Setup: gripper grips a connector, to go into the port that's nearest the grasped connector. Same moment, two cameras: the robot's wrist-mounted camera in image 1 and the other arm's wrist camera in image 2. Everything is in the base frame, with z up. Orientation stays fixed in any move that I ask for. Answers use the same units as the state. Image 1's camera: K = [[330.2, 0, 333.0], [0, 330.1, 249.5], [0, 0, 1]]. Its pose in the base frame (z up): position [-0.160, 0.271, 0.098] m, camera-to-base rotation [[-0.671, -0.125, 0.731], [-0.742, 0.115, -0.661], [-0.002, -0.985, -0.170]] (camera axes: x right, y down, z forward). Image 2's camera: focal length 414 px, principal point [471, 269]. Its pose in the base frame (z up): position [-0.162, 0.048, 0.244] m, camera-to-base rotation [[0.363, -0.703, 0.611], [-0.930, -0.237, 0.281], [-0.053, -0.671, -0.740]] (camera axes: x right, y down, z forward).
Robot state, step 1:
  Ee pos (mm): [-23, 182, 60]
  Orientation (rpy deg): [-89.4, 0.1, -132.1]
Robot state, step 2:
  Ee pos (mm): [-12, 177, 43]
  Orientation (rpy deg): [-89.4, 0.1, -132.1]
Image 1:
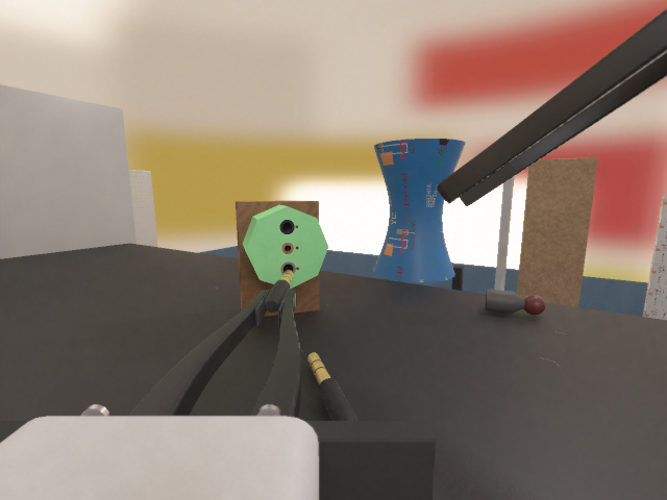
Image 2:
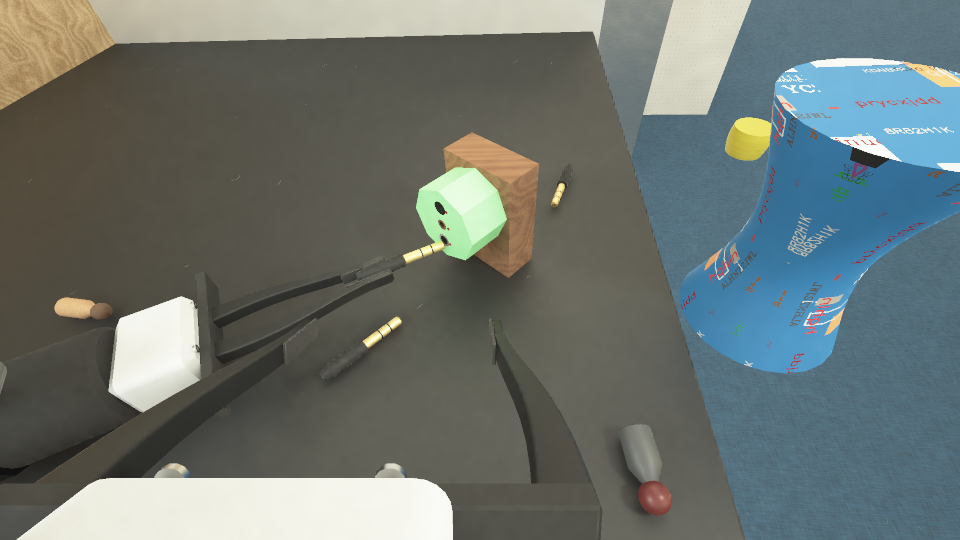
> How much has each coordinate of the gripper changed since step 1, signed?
[11, -5, -17]
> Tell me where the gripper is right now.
[-12, 177, 43]
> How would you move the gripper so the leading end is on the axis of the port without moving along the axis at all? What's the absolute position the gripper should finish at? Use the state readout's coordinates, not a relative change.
[-12, 177, 46]
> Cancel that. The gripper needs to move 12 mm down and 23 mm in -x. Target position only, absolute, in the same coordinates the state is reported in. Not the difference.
[-35, 177, 31]
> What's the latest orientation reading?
[-89.4, 0.1, -132.1]
